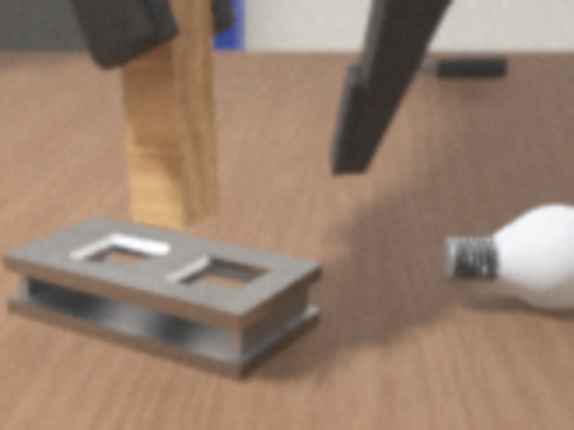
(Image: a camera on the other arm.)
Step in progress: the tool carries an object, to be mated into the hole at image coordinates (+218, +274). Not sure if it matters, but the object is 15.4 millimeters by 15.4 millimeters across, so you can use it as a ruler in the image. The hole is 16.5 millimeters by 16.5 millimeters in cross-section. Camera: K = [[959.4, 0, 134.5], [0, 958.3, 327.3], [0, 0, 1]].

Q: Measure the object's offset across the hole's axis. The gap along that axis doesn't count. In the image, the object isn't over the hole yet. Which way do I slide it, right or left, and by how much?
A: Right, 10.3 mm

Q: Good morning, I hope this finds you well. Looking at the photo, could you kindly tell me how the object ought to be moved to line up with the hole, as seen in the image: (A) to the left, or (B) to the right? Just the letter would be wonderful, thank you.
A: B

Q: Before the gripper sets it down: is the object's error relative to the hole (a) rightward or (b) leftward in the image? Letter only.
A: b

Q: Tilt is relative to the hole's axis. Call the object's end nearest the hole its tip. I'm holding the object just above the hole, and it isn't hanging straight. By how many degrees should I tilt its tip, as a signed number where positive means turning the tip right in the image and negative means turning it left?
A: -2.4°
